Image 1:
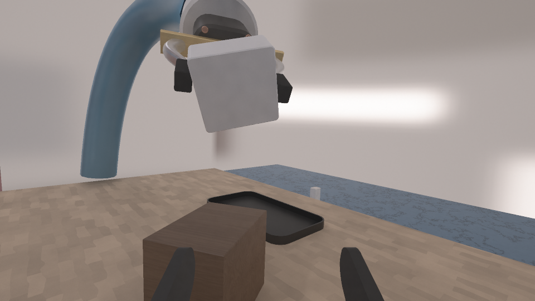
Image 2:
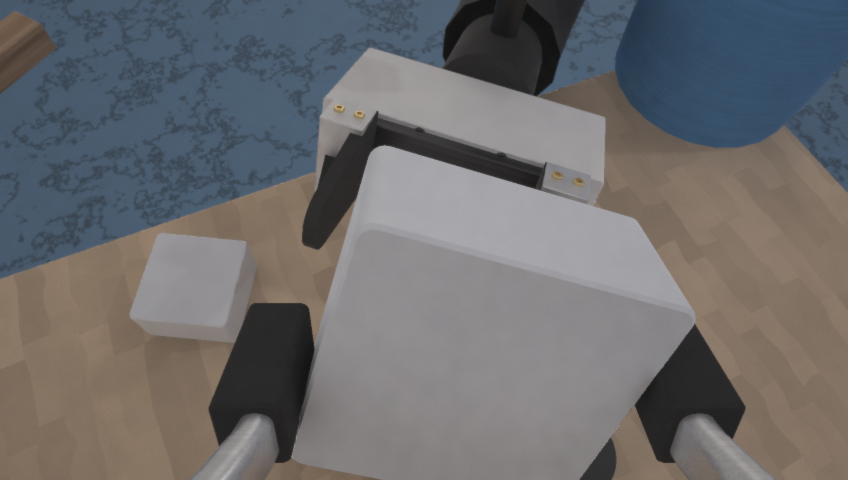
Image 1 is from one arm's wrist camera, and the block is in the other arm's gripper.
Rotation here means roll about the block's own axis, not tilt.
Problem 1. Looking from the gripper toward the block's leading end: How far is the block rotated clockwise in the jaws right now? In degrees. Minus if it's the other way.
18
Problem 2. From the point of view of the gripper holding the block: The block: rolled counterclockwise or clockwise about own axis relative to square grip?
Clockwise
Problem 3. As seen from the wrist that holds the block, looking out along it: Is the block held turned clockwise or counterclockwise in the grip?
Clockwise
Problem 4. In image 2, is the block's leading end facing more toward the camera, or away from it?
Away
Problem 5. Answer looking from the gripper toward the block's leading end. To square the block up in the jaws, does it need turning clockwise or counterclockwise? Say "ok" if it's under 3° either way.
Counterclockwise
